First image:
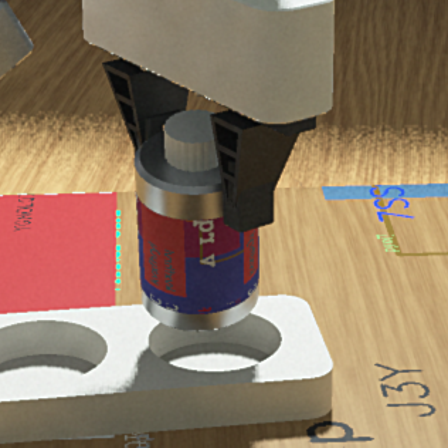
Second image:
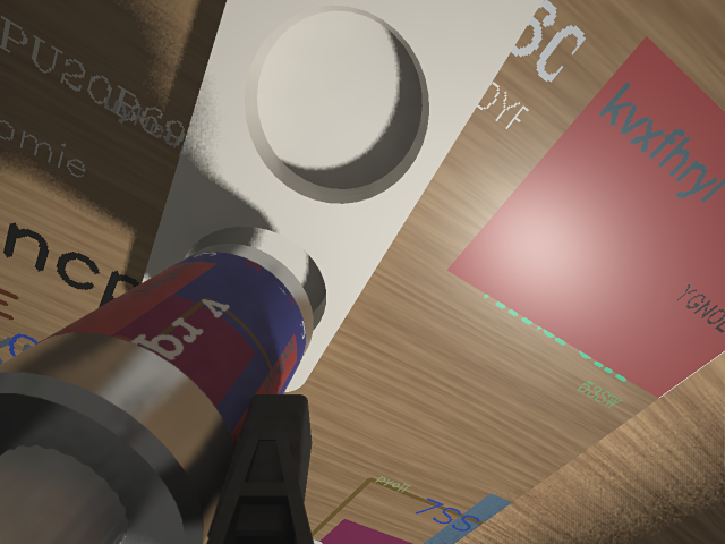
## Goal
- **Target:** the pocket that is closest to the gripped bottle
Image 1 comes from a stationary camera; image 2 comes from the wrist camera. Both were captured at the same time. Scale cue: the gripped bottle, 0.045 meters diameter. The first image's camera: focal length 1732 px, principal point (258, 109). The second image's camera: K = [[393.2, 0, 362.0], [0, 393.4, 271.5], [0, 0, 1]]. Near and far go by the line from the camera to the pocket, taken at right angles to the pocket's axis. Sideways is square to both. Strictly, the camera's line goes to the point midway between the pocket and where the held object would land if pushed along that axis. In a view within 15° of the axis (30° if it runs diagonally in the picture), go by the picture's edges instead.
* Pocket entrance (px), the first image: (215, 338)
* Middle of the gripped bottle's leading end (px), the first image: (200, 297)
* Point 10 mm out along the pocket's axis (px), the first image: (214, 315)
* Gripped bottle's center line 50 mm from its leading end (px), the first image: (197, 188)
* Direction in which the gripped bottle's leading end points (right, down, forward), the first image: [0.00, 0.85, 0.53]
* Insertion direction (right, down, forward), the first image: [0.00, 0.94, 0.34]
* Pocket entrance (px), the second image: (253, 294)
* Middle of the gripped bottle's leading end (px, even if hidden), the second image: (244, 311)
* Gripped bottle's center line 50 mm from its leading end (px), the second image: (129, 430)
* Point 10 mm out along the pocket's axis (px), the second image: (246, 310)
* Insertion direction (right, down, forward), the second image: [0.00, -0.49, 0.87]
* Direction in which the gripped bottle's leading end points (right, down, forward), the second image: [0.16, -0.36, 0.92]
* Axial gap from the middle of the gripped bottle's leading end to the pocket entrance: 18.2 mm
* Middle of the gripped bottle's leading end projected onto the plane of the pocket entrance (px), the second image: (258, 281)
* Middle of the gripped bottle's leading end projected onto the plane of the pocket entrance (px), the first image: (200, 340)
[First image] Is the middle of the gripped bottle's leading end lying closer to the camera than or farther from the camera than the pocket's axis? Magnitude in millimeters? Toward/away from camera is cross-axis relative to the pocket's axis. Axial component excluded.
Closer, 1.2 mm
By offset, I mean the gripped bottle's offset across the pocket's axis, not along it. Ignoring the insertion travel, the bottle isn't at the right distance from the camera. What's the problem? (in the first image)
It's too close to the camera.
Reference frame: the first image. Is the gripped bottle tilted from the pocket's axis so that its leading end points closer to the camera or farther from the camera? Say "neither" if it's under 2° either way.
Farther
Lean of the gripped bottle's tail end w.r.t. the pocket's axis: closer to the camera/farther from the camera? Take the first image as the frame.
Closer
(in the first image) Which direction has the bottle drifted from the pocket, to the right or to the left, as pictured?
It has drifted to the left.
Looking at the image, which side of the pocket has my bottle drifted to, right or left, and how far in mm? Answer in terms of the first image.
Left, 5.6 mm
